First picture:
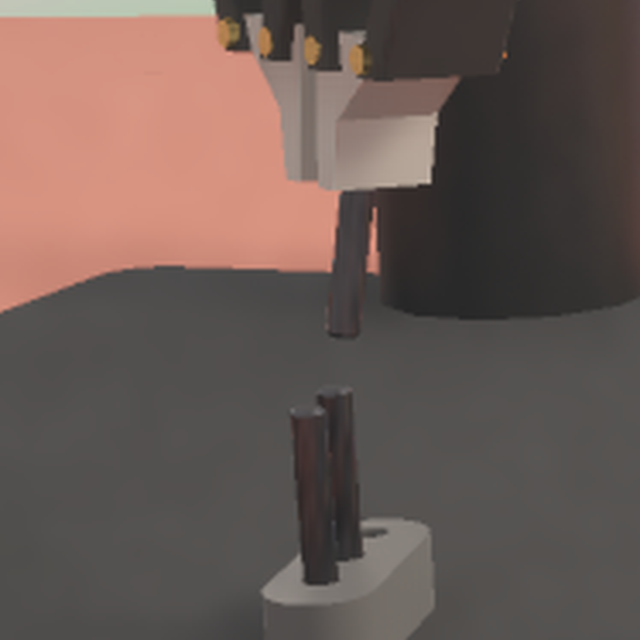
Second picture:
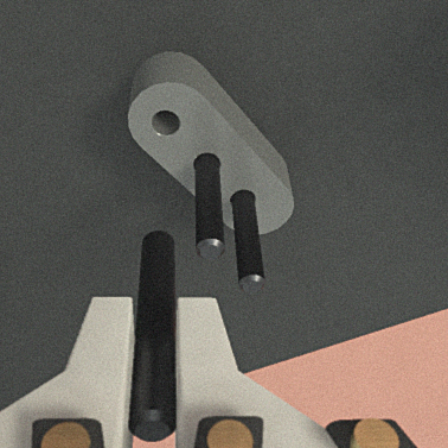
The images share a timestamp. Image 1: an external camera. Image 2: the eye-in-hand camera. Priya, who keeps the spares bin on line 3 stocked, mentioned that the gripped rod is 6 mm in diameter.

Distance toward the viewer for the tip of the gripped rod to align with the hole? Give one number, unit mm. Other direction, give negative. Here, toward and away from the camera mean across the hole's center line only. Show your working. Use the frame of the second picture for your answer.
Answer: The second picture: tip at [158, 241], hole at [165, 123]
The first picture: tip at [342, 337], hole at [370, 532]
Let g be the gap along the axis, d the offset away from the second picture's camera, and s the offset to the right in the second picture
s ≈ -0.3 mm
In the second picture it looks 20.8 mm out along the axis: 0.53 g + 0.85 d = 20.8
In the first picture it looks 33.5 mm out along the axis: 0.96 g - 0.12 d - 0.24 s = 33.5
Solving: g = 35.1 mm, d = 2.6 mm
Final answer: +2.6
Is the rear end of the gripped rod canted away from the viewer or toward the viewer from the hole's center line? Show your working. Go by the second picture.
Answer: Tip at [158, 241]
30 mm back along its center line: [154, 360]
If it were straight, that would be at [151, 385]
The difference has a component of 21.7 px toward the viewer
At about 3.71 px/mm, that's 21.7 / 3.71 = 5.8 mm
Its rear end leans asin(5.8 / 30) = 11° that way, so its tip points away from the viewer
Final answer: Toward
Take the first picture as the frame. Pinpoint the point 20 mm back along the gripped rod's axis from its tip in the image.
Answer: [354, 218]
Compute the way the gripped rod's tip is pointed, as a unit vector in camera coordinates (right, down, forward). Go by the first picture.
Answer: [-0.12, 0.94, 0.33]
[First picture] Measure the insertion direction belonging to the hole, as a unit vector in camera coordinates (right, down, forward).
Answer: [0.05, 0.91, 0.41]
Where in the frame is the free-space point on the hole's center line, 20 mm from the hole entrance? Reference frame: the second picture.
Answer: [163, 179]
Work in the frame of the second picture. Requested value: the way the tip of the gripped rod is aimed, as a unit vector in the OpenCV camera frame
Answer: [-0.07, -0.61, 0.79]
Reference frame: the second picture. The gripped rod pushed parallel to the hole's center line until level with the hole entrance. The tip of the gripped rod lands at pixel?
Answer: [164, 133]
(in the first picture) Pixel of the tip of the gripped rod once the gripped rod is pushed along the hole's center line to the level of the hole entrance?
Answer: [356, 534]
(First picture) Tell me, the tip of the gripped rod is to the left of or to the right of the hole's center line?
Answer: Left
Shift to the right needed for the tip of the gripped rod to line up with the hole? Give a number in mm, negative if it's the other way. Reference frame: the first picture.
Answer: +2.4
